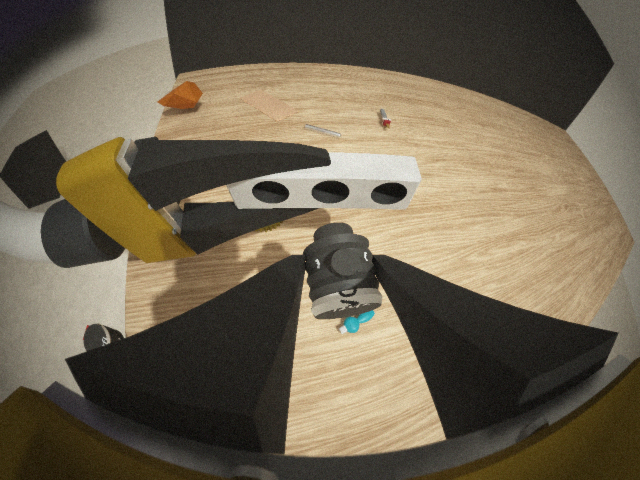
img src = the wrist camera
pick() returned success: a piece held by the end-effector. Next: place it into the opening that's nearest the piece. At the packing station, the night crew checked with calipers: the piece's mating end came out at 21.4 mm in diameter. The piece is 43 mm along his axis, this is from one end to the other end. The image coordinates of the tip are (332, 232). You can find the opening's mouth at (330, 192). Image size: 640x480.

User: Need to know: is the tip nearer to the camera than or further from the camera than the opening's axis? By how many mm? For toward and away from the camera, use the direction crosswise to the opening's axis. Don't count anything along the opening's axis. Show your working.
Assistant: Tip at (332, 232), opening at (330, 192)
Gap along the axis ≈ 30.6 mm
Pushed straight in, it lands at (331, 187)
Its miss has a component of 5.6 px nearer to the camera
Scale that way ≈ 1.0 px/mm
Offset = 5.6 / 1.0 = 5.6 mm
So: nearer, 5.6 mm

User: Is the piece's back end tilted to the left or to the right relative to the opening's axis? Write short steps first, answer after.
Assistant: Tip at (332, 232)
30 mm back along its center line: (343, 286)
If it were straight, that would be at (333, 286)
The difference has a component of 9.5 px to the right
At about 2.05 px/mm, that's 9.5 / 2.05 = 4.6 mm
Its back end leans asin(4.6 / 30) = 9° that way, so its tip points to the left
So: right

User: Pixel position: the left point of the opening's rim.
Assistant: (311, 193)

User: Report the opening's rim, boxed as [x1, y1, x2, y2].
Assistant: [311, 180, 349, 203]

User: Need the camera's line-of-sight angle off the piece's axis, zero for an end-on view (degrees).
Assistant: 63°

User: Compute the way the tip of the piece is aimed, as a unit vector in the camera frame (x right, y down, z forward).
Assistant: [-0.15, -0.89, 0.44]
